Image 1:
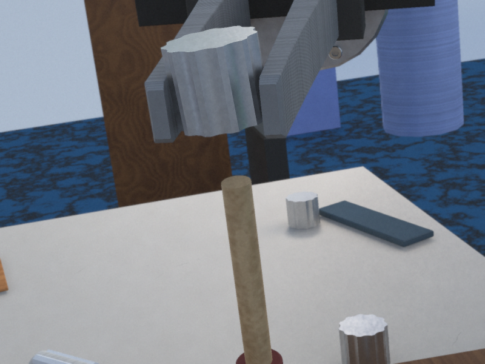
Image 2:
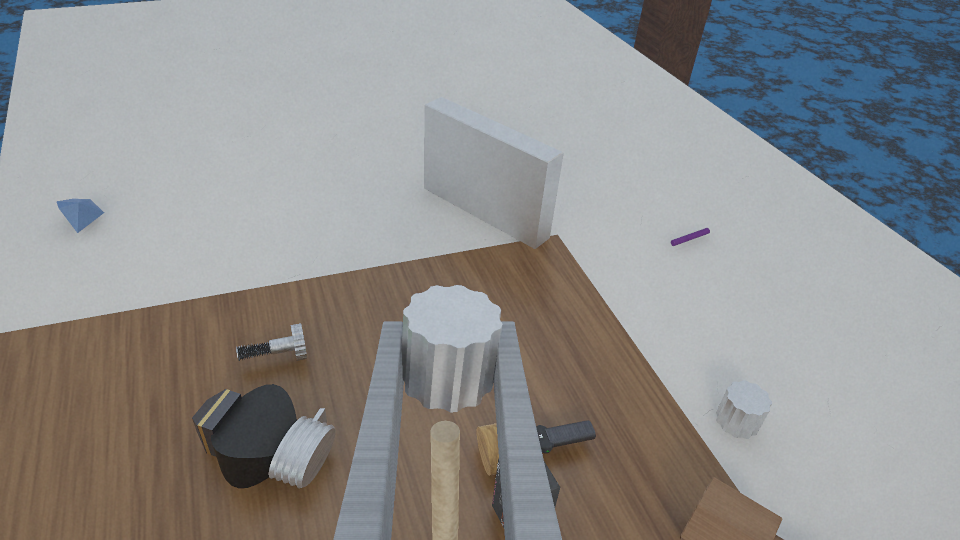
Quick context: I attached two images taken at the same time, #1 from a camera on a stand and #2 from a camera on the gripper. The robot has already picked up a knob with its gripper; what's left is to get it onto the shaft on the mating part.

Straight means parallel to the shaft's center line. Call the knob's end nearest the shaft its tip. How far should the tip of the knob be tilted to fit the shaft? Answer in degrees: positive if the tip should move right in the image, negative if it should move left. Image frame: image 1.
-3.6°

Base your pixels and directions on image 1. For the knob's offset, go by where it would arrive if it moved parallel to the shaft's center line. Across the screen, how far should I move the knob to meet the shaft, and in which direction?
1 mm to the right

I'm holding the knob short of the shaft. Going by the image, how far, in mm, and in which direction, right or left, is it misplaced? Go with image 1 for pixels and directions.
1 mm, left

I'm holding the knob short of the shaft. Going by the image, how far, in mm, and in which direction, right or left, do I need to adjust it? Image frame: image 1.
1 mm, right

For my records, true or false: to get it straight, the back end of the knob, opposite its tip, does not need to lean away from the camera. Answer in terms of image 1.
True

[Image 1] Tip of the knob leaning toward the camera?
Yes

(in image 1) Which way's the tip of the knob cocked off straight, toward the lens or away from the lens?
Toward

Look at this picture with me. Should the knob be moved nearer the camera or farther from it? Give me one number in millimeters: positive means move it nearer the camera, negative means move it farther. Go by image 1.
-1 mm
